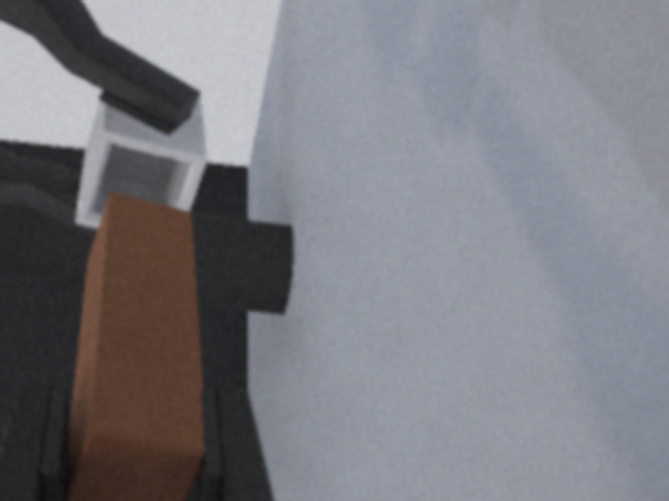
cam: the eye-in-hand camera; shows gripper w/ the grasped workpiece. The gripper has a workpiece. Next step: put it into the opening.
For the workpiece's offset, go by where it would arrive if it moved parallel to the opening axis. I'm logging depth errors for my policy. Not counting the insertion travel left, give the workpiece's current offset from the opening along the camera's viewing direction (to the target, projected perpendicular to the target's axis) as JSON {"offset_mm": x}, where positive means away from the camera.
{"offset_mm": -2}

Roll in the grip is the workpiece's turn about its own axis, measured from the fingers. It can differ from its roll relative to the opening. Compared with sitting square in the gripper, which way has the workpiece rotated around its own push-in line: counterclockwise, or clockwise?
It has rotated clockwise, by 15 degrees.

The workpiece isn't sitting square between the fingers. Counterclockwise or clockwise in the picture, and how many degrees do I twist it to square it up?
Counterclockwise, 15°
